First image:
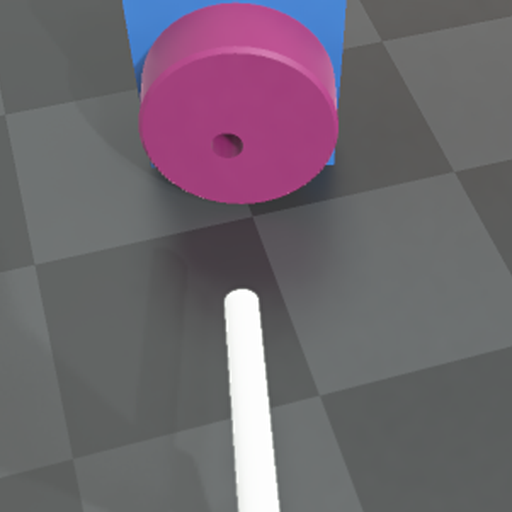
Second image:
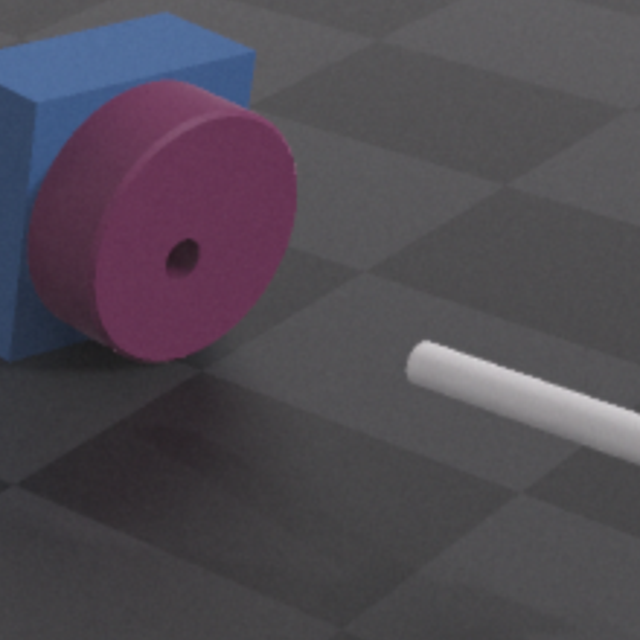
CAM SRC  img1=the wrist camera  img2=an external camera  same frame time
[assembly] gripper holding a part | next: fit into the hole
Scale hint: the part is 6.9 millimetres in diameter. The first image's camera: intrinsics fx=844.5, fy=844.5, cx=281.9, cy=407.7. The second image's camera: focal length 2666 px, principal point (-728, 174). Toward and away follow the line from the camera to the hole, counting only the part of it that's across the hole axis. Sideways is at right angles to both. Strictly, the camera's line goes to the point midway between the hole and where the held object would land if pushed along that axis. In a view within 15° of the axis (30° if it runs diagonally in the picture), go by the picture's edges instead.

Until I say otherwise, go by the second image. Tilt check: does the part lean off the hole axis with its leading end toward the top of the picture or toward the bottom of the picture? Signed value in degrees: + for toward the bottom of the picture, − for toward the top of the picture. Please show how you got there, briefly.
Leading end at (421, 362)
30 mm back along its center line: (596, 424)
If it were straight, that would be at (584, 448)
The difference has a component of 26.5 px toward the top of the picture
At about 6.9 px/mm, that's 26.5 / 6.9 = 3.8 mm
Its rear end leans asin(3.8 / 30) = 7° that way, so its leading end points toward the bottom of the picture
=> 7
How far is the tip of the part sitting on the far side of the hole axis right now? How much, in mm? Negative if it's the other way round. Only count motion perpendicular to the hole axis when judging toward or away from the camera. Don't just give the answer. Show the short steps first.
The second image: leading end at (421, 362), hole at (182, 259)
The first image: leading end at (241, 301), hole at (227, 145)
Let g be the gap along the axis, d the offset away from the second image's camera, and s the offset downward in the second image
s ≈ -3.3 mm
In the second image it looks 38.5 mm out along the axis: 0.78 g + 0.62 d = 38.5
In the first image it looks 3.2 mm across the axis (right is positive): 0.88 d - 0.48 s = 3.2
Solving: g = 47.9 mm, d = 1.8 mm
=> 1.8
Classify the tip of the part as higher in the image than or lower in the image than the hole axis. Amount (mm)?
3.3 mm higher
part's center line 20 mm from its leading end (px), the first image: (247, 376)
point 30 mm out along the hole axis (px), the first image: (226, 242)
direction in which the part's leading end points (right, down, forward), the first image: [-0.09, -0.80, 0.59]
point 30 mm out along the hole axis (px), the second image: (317, 331)
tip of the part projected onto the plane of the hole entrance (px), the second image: (198, 246)
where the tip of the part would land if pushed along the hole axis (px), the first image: (241, 139)
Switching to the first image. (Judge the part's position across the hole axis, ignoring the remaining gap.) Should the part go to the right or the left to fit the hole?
It should go to the left.
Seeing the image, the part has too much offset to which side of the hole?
The right
